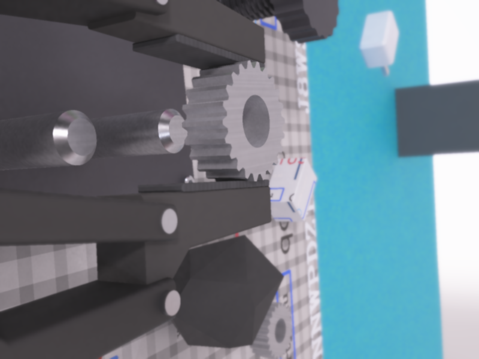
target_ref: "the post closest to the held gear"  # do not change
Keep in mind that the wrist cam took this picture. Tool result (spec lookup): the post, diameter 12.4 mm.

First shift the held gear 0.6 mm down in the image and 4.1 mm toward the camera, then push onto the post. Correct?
Not yet. That move goes the wrong way. Shift the held gear 0.6 mm down in the image and 4.1 mm away from the camera. Then guide it straight on.
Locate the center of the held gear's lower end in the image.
[218, 124]
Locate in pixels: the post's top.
[178, 130]
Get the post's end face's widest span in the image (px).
30 px
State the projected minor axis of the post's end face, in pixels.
18 px
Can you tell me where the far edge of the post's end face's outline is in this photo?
[187, 129]
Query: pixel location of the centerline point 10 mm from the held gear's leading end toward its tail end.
[251, 121]
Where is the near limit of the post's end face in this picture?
[169, 131]
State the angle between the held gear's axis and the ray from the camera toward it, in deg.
55°
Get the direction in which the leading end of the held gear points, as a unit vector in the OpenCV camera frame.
[-0.84, 0.00, 0.54]
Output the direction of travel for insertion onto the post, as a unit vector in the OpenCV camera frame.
[-0.85, 0.03, 0.52]
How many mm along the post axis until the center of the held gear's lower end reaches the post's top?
16.0 mm
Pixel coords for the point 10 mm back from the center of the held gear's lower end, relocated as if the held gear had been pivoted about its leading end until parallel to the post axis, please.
[252, 120]
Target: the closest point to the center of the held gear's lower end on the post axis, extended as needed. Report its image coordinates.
[226, 125]
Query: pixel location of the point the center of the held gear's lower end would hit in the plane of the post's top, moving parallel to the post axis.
[168, 129]
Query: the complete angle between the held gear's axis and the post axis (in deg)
2°
